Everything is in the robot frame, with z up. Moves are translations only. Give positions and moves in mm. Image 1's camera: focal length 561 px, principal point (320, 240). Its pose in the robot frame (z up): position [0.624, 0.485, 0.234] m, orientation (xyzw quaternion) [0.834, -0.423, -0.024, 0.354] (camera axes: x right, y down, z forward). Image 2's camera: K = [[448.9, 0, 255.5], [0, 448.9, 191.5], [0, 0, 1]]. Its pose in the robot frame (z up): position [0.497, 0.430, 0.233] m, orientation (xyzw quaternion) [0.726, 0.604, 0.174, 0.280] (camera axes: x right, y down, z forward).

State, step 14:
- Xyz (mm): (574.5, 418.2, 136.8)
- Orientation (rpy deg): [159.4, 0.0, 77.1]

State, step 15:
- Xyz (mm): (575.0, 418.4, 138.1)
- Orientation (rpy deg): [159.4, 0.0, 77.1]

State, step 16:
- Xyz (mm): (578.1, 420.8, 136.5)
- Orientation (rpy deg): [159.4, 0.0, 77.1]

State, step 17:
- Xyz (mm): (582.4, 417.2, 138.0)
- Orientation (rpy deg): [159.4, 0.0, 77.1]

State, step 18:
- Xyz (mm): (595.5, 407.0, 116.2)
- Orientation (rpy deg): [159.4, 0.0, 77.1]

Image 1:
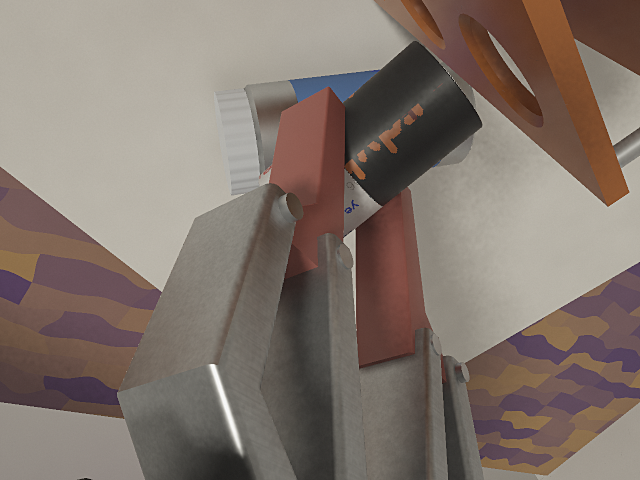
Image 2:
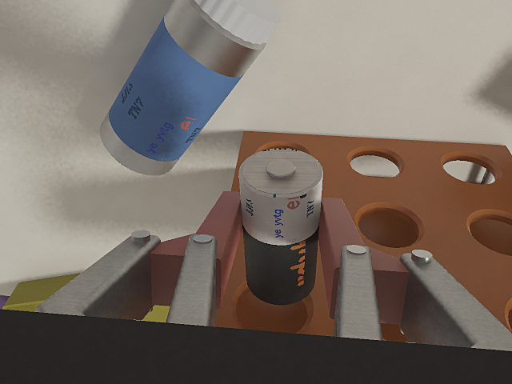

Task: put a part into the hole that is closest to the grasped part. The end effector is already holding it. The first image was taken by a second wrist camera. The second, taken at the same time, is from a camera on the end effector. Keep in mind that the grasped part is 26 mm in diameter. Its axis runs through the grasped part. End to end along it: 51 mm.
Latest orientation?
[159.4, 0.0, 77.1]

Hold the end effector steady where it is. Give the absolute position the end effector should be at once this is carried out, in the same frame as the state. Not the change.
(595.5, 407.0, 116.2)

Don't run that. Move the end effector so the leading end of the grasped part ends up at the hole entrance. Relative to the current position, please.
(9.3, -4.7, 5.1)
